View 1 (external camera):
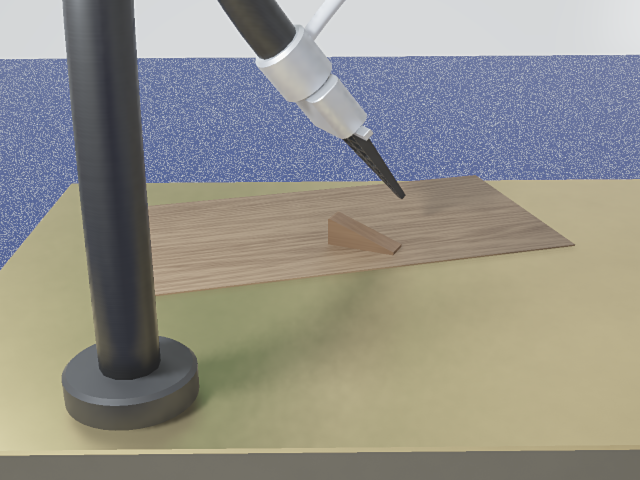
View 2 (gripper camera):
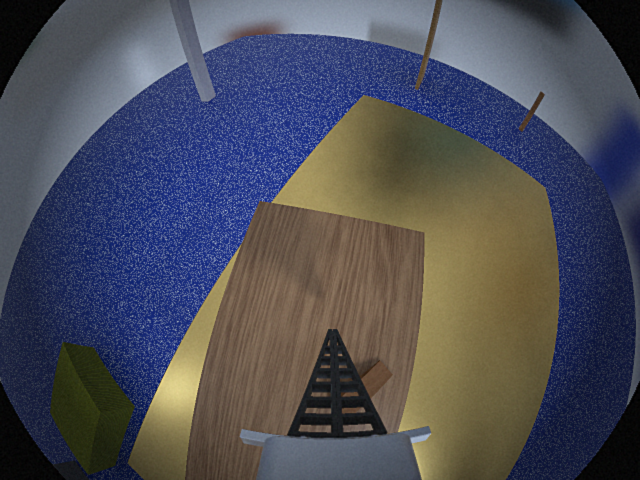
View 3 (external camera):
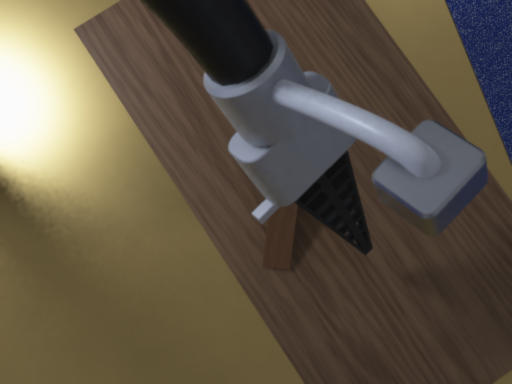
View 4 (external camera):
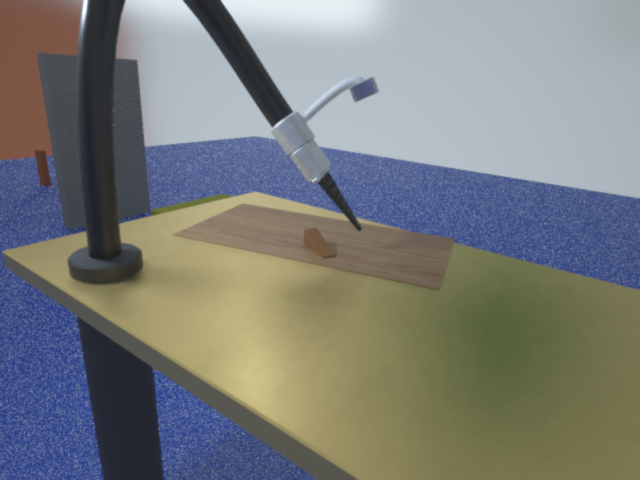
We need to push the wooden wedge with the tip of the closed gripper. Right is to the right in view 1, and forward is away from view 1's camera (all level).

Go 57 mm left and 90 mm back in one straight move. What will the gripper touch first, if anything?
Nothing
